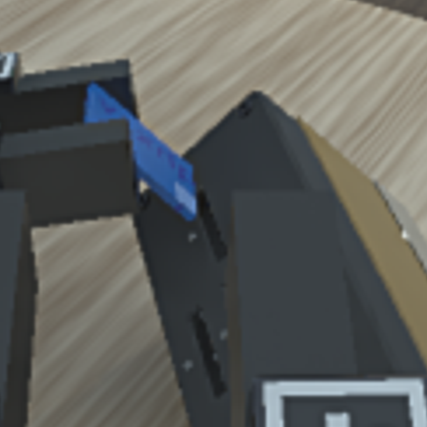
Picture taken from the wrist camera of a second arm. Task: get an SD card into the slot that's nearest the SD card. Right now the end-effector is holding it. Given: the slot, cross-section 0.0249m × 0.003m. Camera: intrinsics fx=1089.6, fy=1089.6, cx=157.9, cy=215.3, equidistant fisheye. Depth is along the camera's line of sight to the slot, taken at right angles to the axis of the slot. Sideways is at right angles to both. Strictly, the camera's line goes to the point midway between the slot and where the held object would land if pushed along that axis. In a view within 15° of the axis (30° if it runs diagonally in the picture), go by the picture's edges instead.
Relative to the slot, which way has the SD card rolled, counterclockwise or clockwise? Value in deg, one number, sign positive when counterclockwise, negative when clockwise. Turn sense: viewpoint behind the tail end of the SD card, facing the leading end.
-1
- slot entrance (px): (207, 223)

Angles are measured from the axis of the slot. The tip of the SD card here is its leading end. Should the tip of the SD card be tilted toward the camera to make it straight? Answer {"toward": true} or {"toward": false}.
{"toward": false}

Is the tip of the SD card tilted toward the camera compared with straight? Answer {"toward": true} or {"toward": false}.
{"toward": true}

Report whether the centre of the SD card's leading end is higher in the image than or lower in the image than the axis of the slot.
higher

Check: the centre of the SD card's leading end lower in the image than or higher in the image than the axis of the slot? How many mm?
3 mm higher
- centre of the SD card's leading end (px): (191, 193)
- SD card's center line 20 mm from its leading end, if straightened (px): (130, 148)

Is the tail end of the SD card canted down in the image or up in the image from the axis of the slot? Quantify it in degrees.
4 deg up
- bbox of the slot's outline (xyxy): [191, 188, 225, 262]
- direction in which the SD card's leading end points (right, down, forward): [0.72, 0.60, 0.34]
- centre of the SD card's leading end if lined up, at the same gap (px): (194, 214)
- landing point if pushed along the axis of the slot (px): (205, 203)
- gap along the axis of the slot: 5 mm
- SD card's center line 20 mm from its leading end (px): (127, 139)

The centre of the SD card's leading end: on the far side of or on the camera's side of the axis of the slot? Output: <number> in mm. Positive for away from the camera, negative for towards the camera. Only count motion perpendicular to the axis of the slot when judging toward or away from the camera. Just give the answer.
6

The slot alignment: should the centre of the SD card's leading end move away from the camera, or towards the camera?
towards
